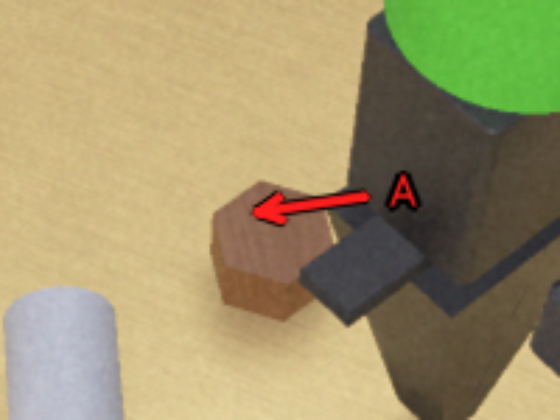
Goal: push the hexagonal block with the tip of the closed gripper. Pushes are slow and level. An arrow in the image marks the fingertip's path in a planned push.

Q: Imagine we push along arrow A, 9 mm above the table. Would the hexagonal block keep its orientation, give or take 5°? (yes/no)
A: no
